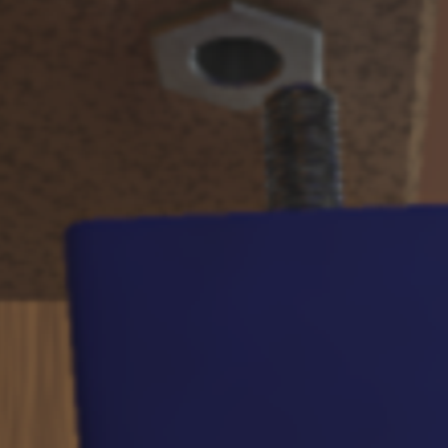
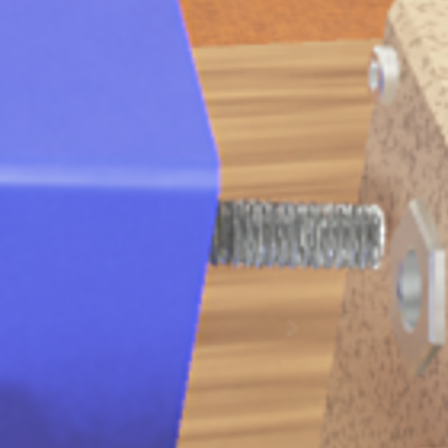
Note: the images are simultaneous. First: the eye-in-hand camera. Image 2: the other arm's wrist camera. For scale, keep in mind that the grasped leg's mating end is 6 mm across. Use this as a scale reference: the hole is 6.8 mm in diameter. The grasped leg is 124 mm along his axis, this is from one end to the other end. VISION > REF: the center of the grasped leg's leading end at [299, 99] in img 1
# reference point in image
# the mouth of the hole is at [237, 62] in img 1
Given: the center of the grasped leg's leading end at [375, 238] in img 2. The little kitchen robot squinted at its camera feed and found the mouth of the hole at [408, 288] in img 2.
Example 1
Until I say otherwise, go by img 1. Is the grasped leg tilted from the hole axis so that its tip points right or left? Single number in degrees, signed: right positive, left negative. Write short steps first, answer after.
Tip at [299, 99]
20 mm back along its center line: [311, 338]
If it were straight, that would be at [299, 339]
The difference has a component of 12.3 px right
At about 13.29 px/mm, that's 12.3 / 13.29 = 0.9 mm
Its tail end leans asin(0.9 / 20) = 3° that way, so its tip points left
Answer: -3
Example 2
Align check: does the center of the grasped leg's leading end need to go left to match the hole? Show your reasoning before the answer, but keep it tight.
Tip at [299, 99], hole at [237, 62]
Gap along the axis ≈ 3.5 mm
Pushed straight in, it lands at [299, 59]
Its miss has a component of 62.6 px right
Scale that way ≈ 12.72 px/mm
Offset = 62.6 / 12.72 = 4.9 mm
Answer: Yes
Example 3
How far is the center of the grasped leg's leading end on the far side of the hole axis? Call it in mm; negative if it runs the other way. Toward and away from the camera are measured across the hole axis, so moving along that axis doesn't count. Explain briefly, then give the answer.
Img 1: tip at [299, 99], hole at [237, 62]
Img 2: tip at [375, 238], hole at [408, 288]
Let g be the gap along the axis, d the offset away from img 1's camera, and s the offset to the right in img 1
s ≈ 4.9 mm
In img 1 it looks 2.6 mm out along the axis: 0.85 g + 0.53 d - 0.01 s = 2.6
In img 2 it looks 2.7 mm out along the axis: 0.96 g - 0.21 d - 0.17 s = 2.7
Solving: g = 3.5 mm, d = -0.7 mm
Answer: -0.7
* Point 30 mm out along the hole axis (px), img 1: [232, 422]
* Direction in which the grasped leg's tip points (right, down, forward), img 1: [-0.05, -0.97, 0.24]
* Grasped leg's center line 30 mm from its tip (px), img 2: [20, 225]
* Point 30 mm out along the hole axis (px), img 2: [59, 290]
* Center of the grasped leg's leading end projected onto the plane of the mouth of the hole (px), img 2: [416, 238]
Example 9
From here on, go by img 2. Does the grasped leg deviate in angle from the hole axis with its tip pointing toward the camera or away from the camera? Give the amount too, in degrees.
Away, 1 degree
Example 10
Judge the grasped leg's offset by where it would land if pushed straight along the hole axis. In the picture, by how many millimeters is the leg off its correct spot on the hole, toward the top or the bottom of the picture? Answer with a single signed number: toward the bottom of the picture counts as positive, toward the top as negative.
-4.2 mm
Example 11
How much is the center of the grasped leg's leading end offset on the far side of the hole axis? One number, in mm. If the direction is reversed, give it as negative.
-2.6
